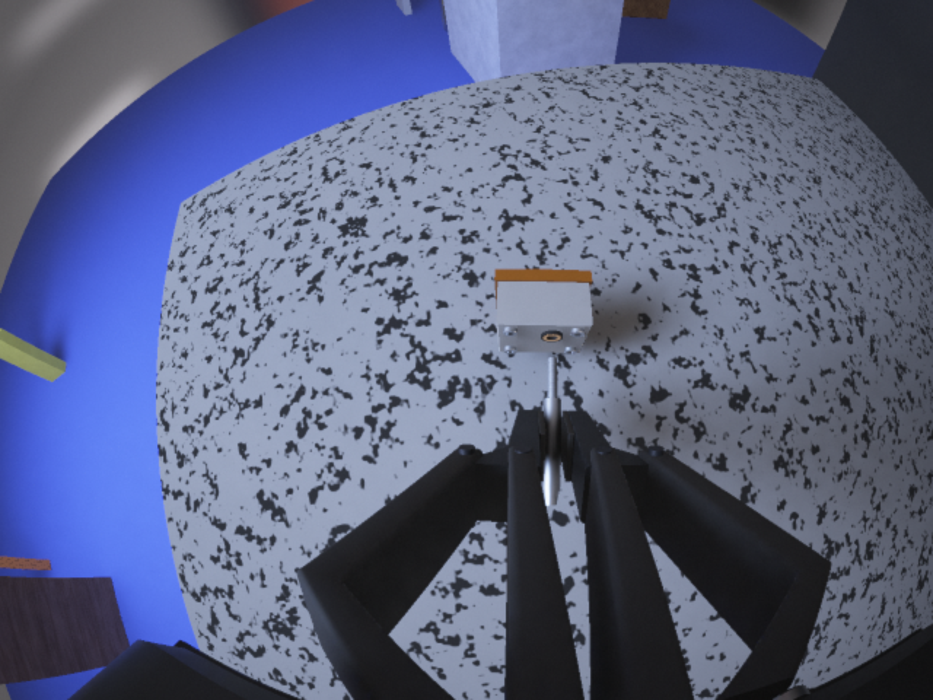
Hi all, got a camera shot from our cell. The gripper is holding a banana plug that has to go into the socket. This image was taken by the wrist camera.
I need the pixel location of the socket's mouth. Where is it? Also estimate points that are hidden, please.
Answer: [551, 337]

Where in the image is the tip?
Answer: [552, 357]

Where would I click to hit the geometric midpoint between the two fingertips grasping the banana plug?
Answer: [551, 431]

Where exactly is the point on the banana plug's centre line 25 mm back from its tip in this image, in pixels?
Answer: [552, 416]

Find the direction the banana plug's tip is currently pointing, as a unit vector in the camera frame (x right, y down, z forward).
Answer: [0.06, -0.93, 0.35]

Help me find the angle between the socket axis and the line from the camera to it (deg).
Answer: 67

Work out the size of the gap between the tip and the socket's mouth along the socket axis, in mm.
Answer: 9

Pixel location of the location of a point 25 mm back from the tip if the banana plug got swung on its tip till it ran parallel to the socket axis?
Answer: [553, 416]

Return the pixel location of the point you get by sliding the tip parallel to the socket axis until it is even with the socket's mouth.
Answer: [551, 337]
